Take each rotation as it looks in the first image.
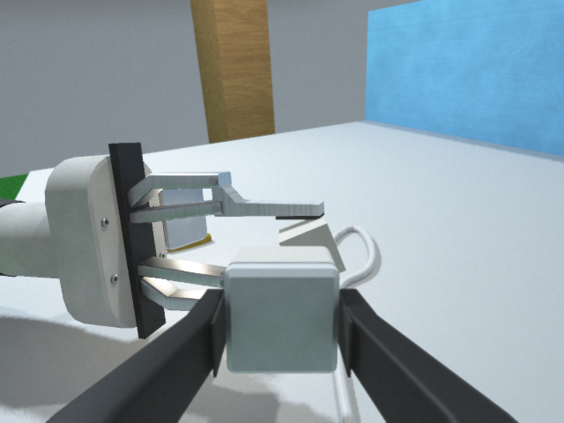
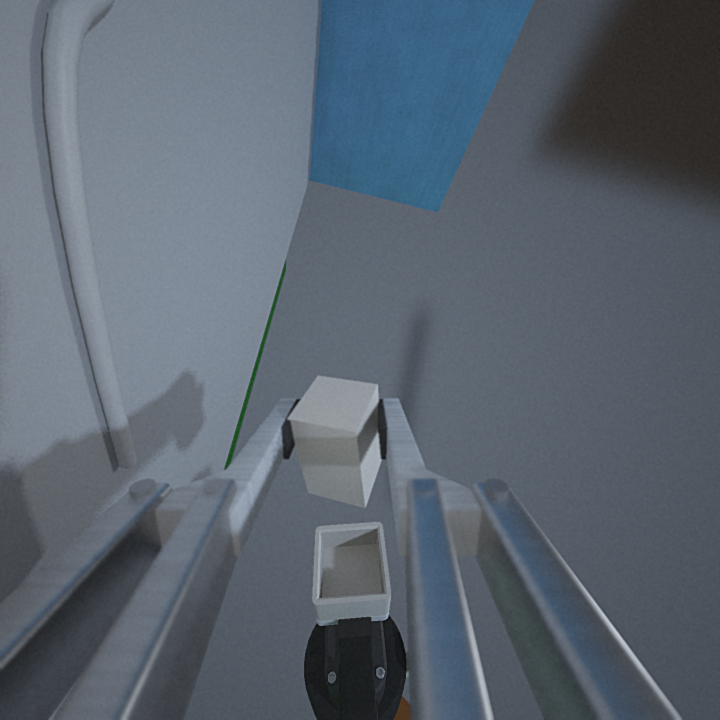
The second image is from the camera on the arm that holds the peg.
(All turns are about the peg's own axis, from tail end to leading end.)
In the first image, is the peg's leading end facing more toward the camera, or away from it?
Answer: toward
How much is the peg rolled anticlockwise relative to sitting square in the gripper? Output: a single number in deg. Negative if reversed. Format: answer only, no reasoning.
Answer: 18
